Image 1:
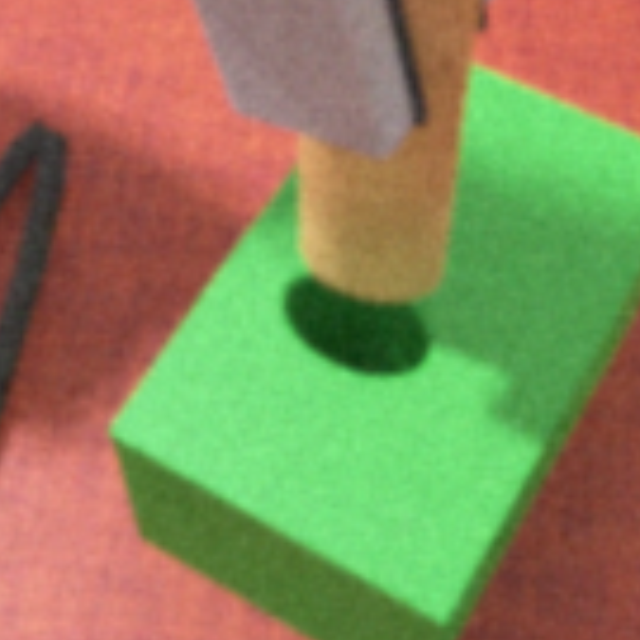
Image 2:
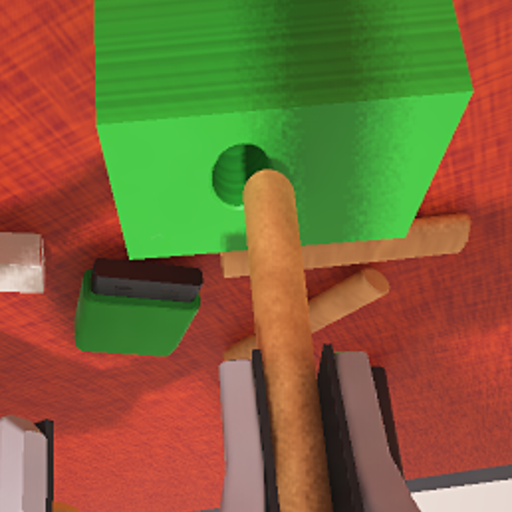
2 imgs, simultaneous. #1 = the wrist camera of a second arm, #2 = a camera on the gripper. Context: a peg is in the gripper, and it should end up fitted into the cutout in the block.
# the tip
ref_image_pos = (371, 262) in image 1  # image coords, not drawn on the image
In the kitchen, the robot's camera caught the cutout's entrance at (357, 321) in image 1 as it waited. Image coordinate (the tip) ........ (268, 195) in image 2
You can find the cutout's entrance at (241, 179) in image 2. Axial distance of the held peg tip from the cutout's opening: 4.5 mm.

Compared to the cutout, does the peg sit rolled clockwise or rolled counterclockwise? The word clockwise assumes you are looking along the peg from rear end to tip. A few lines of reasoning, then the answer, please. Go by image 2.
Across its tip, its midline runs from (247, 200) to (290, 190)
Matched to the cutout, that would run from (247, 197) to (290, 193)
So it's rolled about 13° counterclockwise
Answer: counterclockwise
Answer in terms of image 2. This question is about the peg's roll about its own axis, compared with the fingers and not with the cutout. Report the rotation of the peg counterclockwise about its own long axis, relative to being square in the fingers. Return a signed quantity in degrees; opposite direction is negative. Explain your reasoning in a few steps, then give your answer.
Across its tip, its midline runs from (247, 200) to (290, 190)
Square in the fingers, that would run from (247, 197) to (290, 193)
So it's rolled about 12° counterclockwise
Answer: 12
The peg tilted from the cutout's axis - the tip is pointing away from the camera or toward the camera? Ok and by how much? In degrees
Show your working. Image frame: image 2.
Tip at (268, 195)
50 mm back along its center line: (299, 480)
If it were straight, that would be at (299, 481)
The difference has a component of 1.0 px toward the camera
At about 1.49 px/mm, that's 1.0 / 1.49 = 0.7 mm
Its rear end leans asin(0.7 / 50) = 1° that way, so its tip points away from the camera
Answer: away, 1°
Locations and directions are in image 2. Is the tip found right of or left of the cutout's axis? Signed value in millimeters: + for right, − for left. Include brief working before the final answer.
Tip at (268, 195), cutout at (241, 179)
Gap along the axis ≈ 4.5 mm
Pushed straight in, it lands at (266, 173)
Its miss has a component of 25.6 px right
Scale that way ≈ 5.87 px/mm
Offset = 25.6 / 5.87 = 4.4 mm
Answer: 4.4
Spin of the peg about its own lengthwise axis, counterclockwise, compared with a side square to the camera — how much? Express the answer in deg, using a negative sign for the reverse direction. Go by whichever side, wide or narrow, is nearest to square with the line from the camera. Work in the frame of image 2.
5
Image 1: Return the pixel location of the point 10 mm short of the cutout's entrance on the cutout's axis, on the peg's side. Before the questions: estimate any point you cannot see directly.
(360, 273)
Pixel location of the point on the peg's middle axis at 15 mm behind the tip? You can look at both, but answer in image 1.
(376, 182)
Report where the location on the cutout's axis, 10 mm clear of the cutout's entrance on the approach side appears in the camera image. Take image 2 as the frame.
(245, 228)
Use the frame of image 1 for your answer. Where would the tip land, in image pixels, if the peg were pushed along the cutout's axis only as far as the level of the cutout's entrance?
(369, 284)
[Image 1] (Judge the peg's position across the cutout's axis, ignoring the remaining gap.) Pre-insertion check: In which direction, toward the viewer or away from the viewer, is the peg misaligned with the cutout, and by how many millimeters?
Away from the viewer, 4.3 mm
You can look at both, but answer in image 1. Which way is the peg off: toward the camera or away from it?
Away from the camera, 4.3 mm.
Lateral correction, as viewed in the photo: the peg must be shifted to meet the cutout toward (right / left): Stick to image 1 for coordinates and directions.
Left
